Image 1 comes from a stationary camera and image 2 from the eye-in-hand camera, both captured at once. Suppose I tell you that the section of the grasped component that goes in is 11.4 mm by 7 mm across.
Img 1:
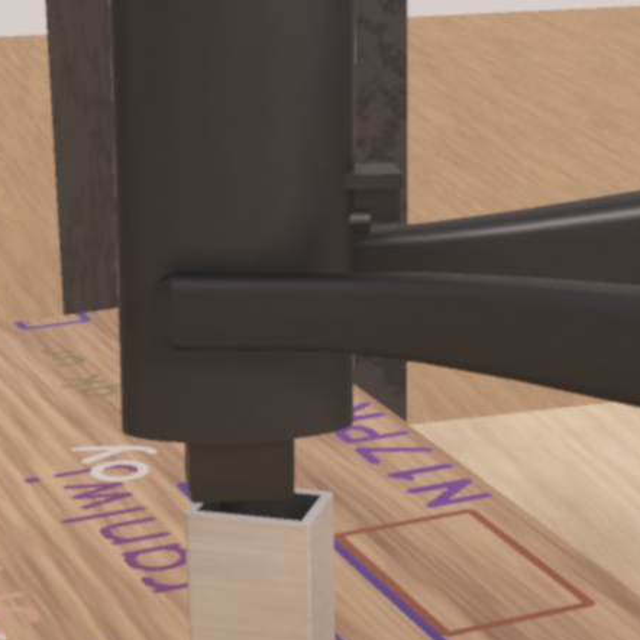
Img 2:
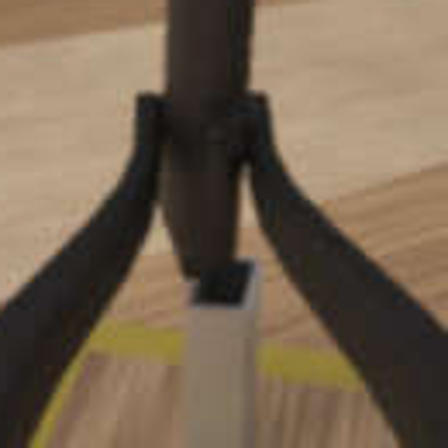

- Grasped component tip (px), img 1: [239, 490]
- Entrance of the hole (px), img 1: [259, 502]
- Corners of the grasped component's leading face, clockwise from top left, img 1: [187, 482], [284, 478], [291, 498], [192, 503]
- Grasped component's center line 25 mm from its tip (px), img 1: [237, 271]
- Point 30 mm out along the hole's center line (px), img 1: [253, 247]
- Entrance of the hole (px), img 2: [224, 281]
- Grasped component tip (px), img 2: [196, 257]
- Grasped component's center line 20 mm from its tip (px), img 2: [201, 150]
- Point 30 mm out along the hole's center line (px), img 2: [228, 117]
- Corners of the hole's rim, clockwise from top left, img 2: [208, 255], [255, 261], [242, 308], [193, 302]
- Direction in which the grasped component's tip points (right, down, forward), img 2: [-0.03, 0.89, 0.45]
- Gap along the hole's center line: 3.4 mm
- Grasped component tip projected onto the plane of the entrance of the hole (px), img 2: [195, 274]
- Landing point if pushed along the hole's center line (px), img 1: [240, 518]
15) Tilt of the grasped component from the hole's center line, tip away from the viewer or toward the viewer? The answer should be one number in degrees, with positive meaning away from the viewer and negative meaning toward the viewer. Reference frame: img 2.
1
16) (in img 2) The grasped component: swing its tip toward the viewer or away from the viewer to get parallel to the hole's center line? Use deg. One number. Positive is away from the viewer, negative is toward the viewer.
-1
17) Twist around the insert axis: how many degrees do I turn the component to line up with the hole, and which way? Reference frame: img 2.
24°, clockwise
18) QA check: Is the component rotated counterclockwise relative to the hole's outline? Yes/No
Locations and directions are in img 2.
Yes
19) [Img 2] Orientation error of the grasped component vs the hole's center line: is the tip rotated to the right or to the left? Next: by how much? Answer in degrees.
Left, 2°
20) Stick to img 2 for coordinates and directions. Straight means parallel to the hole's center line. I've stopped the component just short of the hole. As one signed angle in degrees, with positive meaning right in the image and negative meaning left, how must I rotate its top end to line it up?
-2°
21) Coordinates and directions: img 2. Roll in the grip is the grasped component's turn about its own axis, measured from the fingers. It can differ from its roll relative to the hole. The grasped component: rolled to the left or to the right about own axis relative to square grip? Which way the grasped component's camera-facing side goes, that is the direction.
Right
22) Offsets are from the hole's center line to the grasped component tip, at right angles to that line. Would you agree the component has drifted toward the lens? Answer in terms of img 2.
No
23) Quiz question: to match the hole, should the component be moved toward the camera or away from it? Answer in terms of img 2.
Toward it
